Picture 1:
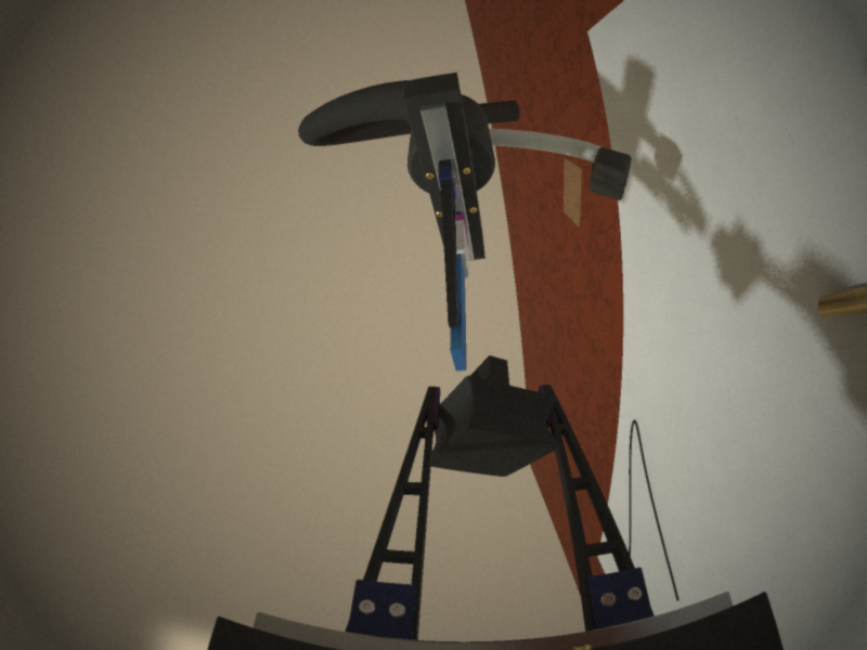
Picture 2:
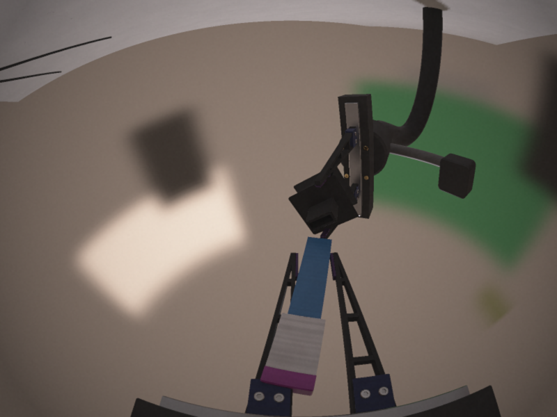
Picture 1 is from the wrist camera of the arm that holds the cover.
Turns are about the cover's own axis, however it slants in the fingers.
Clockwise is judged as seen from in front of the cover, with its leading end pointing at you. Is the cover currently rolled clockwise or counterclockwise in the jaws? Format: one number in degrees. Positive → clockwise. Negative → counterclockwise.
-26
